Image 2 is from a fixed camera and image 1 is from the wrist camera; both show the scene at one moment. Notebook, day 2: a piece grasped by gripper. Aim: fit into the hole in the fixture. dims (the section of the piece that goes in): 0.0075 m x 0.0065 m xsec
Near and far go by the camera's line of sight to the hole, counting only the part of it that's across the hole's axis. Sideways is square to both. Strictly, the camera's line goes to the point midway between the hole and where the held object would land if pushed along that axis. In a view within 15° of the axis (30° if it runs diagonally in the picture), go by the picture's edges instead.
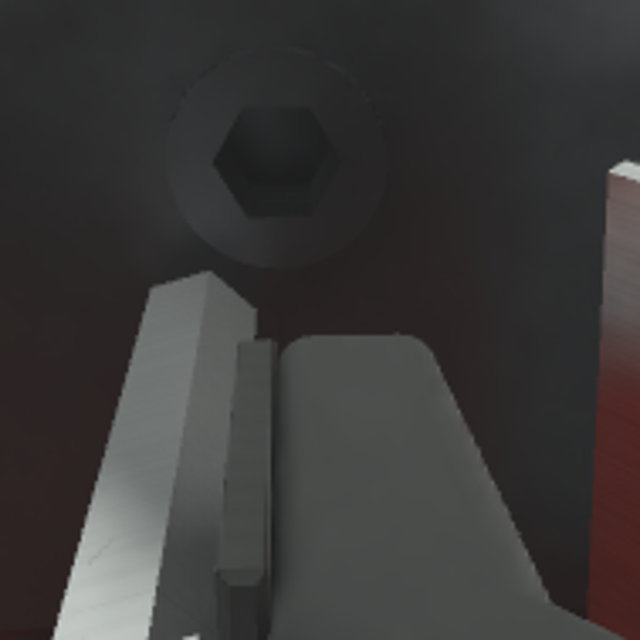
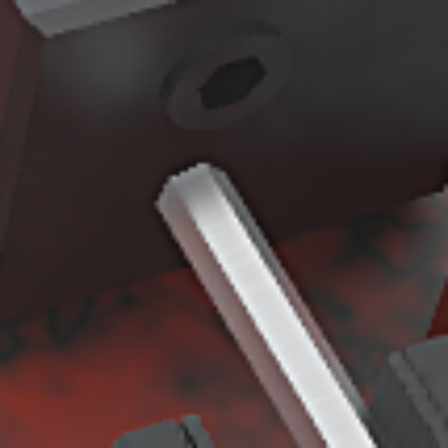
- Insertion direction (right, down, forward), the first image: [-0.10, -0.37, 0.92]
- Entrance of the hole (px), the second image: (231, 83)
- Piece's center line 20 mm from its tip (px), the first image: (177, 449)
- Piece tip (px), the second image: (188, 184)
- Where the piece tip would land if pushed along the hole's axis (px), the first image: (202, 305)
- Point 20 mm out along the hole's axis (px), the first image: (274, 249)
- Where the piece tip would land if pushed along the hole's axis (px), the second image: (170, 155)
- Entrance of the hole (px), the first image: (277, 162)
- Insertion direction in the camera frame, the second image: [-0.37, -0.75, 0.55]
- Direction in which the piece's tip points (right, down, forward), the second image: [-0.37, -0.75, 0.55]
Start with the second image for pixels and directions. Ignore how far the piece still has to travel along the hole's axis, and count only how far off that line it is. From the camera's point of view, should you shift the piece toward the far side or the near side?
The near side
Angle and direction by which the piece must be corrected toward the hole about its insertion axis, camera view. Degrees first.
16° clockwise
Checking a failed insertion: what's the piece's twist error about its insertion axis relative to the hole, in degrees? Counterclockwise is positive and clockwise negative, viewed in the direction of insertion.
16°
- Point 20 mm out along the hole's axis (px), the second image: (324, 234)
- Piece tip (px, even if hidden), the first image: (198, 325)
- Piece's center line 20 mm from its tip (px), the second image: (279, 337)
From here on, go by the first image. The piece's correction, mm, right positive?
3.7 mm
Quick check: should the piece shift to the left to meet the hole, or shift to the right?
It should shift to the right.
